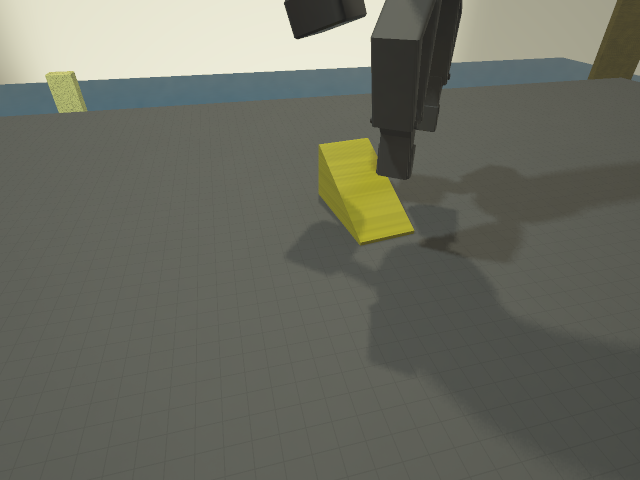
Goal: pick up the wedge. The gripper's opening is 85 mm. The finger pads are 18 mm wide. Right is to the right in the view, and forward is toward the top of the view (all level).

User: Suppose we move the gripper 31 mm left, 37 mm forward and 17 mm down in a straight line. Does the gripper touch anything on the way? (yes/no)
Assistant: no
